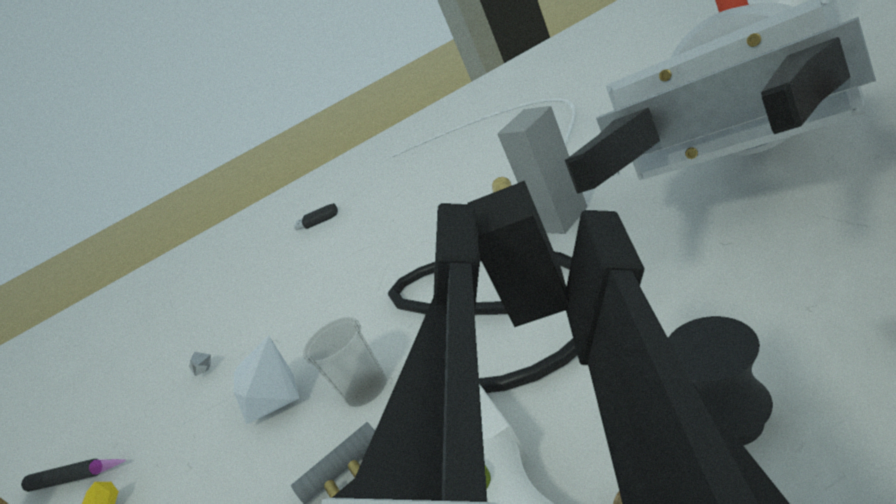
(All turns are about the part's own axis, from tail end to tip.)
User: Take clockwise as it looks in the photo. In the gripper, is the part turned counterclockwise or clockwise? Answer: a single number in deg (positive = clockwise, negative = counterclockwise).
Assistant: -27
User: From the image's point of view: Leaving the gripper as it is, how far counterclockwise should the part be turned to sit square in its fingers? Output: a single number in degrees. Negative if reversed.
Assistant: -27
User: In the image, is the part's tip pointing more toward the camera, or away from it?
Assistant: away
